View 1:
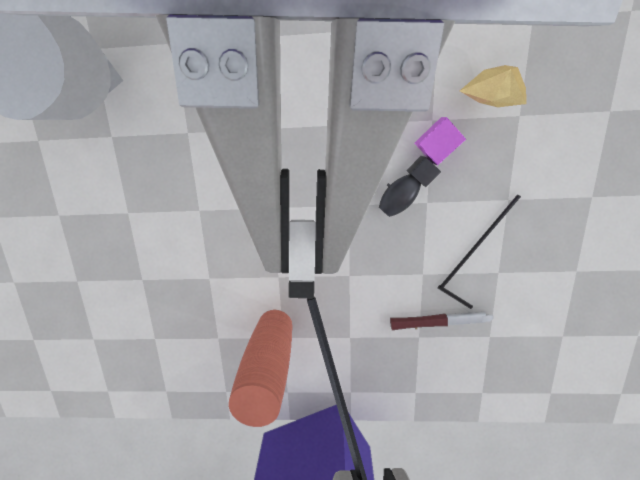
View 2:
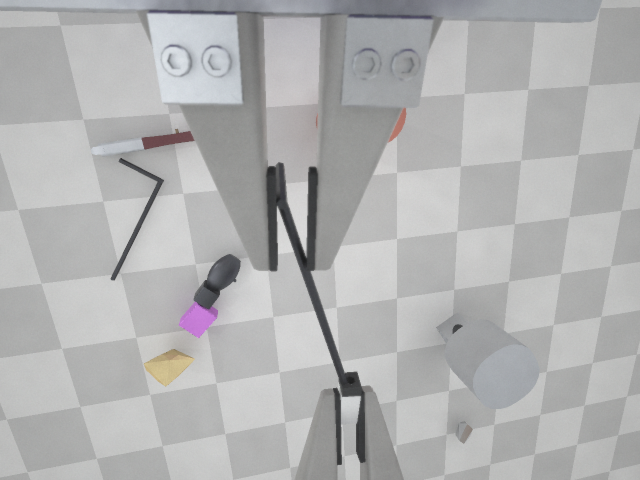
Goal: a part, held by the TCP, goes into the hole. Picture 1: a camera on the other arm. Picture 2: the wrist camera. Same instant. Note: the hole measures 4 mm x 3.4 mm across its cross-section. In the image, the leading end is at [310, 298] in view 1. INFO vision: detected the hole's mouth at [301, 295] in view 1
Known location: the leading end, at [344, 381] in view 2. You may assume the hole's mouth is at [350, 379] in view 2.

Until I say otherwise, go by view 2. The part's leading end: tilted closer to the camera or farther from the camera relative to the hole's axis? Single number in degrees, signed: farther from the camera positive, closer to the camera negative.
6

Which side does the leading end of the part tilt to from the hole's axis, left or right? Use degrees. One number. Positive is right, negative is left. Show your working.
Leading end at [344, 381]
50 mm back along its center line: [312, 291]
If it were straight, that would be at [354, 282]
The difference has a component of 40.0 px left
At about 2.98 px/mm, that's 40.0 / 2.98 = 13.4 mm
Its tail end leans asin(13.4 / 50) = 16° that way, so its leading end points right
Final answer: 16

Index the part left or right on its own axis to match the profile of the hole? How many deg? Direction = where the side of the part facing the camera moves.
Can't tell exactly from this view: probably between 9° left and 27° right. I'd look again from closer, or from another side.

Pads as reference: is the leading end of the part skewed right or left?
right

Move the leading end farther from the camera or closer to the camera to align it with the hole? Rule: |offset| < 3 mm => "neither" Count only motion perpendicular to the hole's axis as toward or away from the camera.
neither
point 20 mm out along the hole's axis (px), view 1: [300, 356]
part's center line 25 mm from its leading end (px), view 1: [332, 372]
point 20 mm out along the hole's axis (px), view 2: [354, 344]
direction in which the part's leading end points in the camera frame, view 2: [0.27, 0.81, 0.53]
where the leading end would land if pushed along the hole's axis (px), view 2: [343, 382]
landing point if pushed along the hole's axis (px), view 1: [310, 296]

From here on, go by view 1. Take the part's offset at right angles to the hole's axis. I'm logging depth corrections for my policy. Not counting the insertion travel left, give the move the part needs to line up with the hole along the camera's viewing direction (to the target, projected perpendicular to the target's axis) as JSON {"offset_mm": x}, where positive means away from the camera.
{"offset_mm": 1.2}

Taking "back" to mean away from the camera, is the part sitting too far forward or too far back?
too far forward
